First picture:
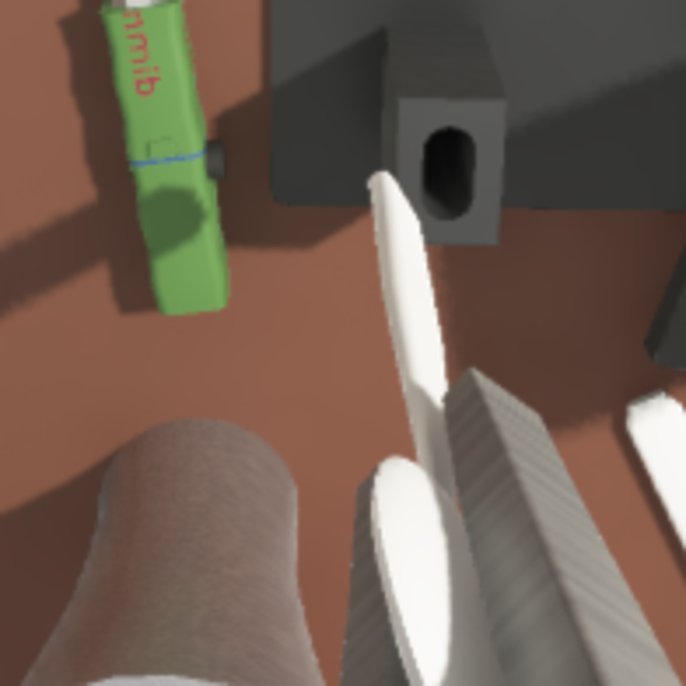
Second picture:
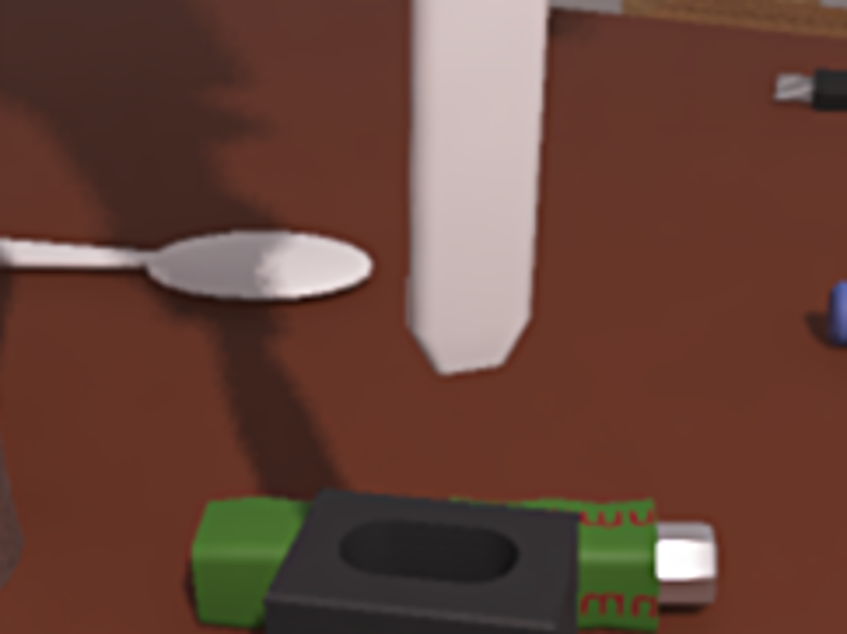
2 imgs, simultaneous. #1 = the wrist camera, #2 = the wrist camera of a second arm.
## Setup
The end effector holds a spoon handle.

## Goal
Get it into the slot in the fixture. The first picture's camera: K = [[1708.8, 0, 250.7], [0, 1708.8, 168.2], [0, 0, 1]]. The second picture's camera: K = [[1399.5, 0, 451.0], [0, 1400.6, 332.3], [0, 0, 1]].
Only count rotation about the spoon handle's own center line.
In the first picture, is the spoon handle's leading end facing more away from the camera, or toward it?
away
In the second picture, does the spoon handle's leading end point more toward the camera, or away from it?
away
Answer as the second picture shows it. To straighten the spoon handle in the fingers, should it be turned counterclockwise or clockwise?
counterclockwise
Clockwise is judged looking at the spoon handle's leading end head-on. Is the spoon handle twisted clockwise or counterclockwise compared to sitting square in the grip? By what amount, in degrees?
22 deg counterclockwise
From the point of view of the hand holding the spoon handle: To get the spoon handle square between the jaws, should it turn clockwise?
no
